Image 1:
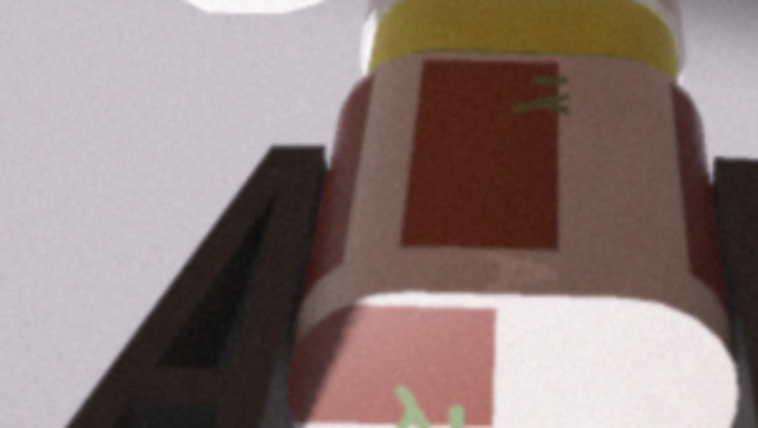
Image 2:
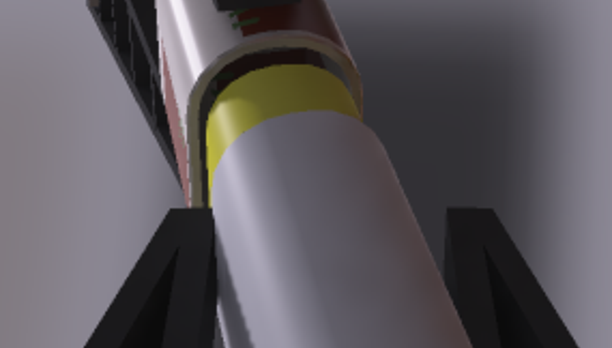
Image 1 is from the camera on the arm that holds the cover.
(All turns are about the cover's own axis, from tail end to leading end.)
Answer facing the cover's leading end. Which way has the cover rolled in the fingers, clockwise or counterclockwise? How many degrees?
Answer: 0 degrees
